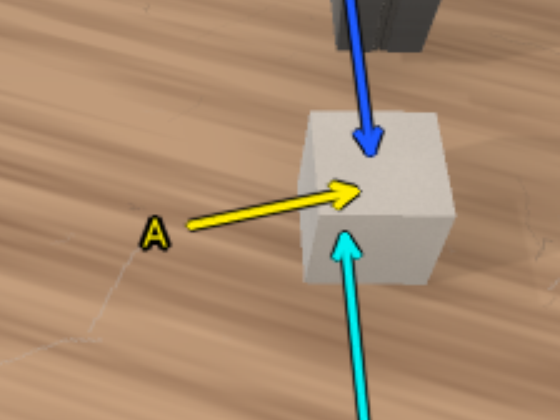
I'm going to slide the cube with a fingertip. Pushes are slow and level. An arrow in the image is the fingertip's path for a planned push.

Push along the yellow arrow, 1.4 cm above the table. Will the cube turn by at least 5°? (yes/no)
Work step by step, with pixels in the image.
The push goes from [190, 225] to [354, 191].
In the image, it goes mostly right.
The center of mass is at [369, 199]. Projected to the push's height, it's at [371, 192].
The push's line passes through the center of mass.
Pushing right, through the center of mass, slides it with almost no turn.
Answer: no
